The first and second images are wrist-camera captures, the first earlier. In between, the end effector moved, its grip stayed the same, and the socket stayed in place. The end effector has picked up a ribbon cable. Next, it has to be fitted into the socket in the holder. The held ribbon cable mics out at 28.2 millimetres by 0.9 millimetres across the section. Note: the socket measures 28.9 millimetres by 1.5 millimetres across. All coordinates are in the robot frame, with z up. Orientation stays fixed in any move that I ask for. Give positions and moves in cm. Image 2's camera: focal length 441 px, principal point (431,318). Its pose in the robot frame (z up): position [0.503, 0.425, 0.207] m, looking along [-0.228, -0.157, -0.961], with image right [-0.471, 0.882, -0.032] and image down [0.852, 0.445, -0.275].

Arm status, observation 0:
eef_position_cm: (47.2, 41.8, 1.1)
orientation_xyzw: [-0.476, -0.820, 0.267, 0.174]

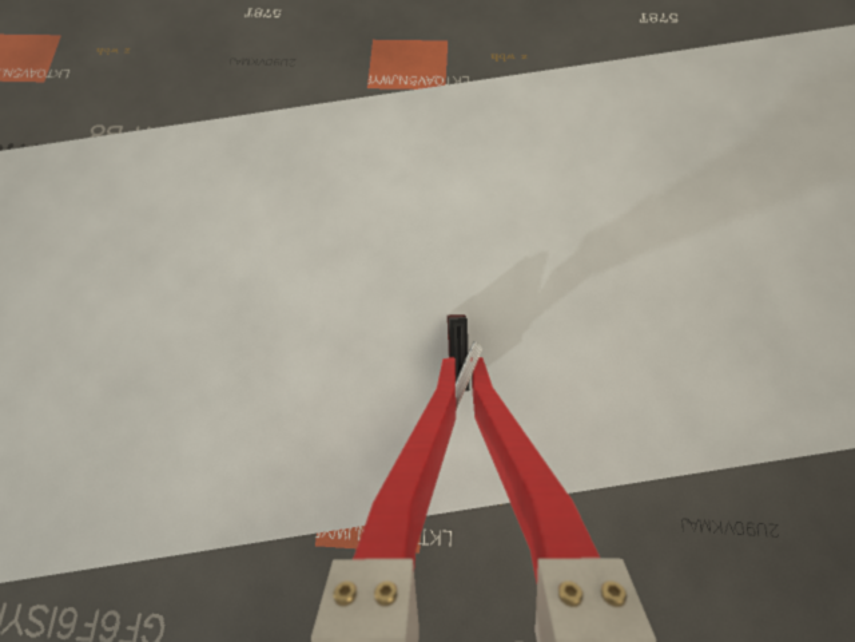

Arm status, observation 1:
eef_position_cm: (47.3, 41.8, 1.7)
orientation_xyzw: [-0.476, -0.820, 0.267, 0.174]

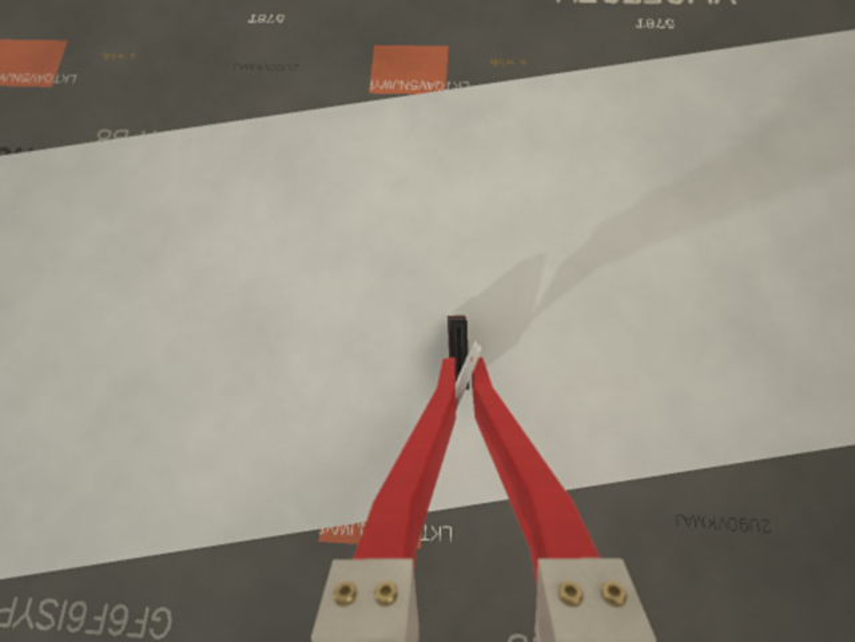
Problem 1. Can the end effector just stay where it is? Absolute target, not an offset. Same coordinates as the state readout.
(47.3, 41.8, 1.7)

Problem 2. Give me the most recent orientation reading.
[-0.476, -0.820, 0.267, 0.174]
